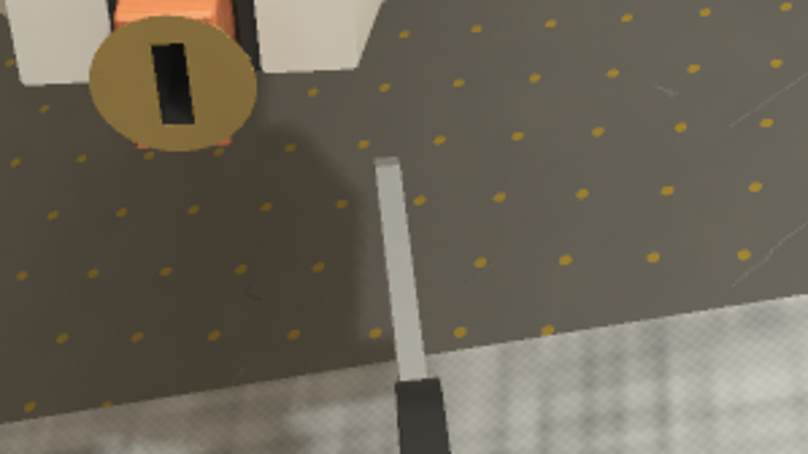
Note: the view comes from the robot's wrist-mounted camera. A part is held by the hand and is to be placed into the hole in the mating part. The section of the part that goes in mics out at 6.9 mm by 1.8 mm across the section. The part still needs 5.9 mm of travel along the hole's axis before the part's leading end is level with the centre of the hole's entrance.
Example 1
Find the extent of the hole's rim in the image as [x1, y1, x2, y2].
[150, 42, 195, 125]
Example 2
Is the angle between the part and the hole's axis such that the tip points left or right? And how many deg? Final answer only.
Left, 7°
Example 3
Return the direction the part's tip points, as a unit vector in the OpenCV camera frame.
[-0.12, -0.70, 0.70]
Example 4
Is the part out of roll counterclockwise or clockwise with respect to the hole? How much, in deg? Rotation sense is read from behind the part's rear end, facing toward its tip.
0°
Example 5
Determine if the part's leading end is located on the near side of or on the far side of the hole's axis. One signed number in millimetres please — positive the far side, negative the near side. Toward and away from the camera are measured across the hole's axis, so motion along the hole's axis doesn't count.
1.5
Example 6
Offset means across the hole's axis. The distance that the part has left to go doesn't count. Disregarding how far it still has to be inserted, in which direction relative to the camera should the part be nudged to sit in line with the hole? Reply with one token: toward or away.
toward
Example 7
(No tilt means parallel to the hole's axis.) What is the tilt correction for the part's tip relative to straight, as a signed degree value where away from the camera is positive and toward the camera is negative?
+10°
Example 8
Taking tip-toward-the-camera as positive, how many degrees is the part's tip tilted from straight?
10 degrees
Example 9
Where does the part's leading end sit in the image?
[386, 166]
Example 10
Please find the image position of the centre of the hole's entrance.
[173, 84]
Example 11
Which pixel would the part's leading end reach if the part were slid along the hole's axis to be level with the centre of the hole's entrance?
[387, 120]
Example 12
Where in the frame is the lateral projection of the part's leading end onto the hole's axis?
[165, 130]
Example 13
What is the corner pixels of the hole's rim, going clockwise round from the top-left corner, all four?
[150, 44], [184, 42], [195, 123], [162, 125]
